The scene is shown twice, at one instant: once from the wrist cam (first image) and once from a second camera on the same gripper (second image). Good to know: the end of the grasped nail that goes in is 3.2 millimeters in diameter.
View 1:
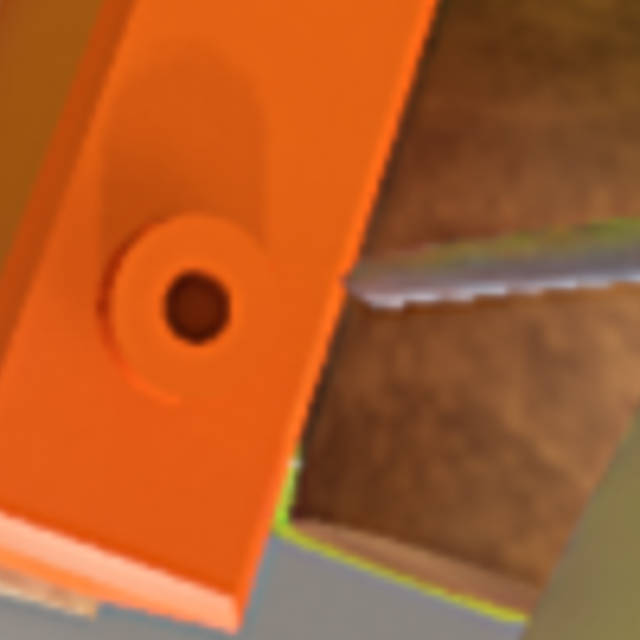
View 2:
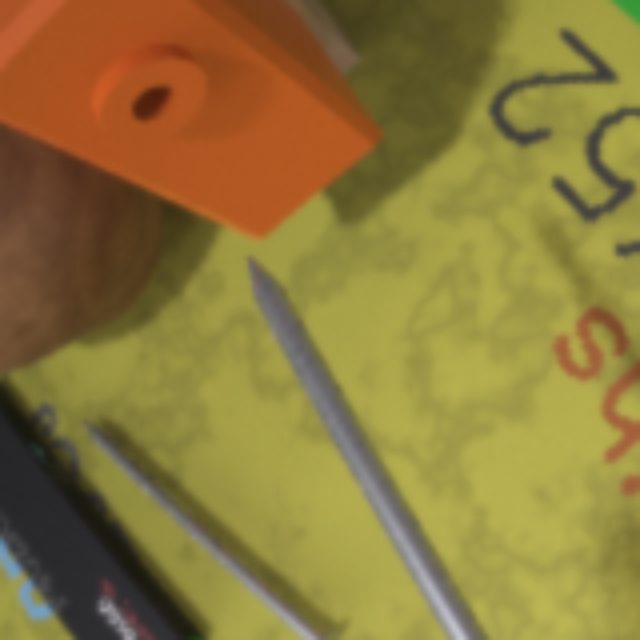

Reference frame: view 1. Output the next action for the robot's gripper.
Shift the grasped nail 1 mm toward the bottom of the picture. Then slide it straight in.
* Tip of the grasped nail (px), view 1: (341, 281)
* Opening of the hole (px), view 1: (197, 306)
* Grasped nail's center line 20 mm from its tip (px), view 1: (512, 262)
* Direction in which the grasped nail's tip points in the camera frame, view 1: [-0.46, 0.21, 0.86]
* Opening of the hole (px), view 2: (153, 103)
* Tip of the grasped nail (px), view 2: (248, 256)
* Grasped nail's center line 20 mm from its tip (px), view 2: (339, 418)
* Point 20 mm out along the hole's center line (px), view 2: (220, 226)
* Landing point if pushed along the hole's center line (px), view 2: (162, 99)
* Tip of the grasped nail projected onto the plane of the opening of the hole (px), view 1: (188, 296)

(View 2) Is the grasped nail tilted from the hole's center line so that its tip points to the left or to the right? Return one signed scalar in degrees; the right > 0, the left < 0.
1
